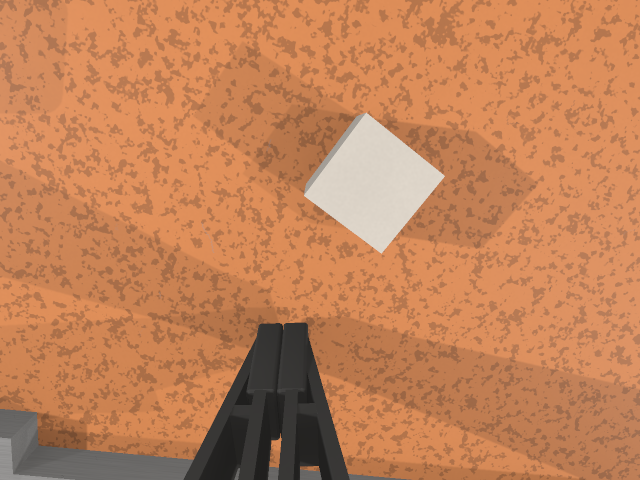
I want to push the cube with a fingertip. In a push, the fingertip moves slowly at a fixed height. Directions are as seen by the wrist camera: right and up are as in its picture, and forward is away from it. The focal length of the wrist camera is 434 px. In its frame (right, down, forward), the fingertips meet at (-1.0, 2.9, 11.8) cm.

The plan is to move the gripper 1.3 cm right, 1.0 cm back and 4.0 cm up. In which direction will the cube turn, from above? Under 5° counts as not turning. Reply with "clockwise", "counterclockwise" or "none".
clockwise

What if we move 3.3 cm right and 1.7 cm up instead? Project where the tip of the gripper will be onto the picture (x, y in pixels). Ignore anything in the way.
(406, 284)
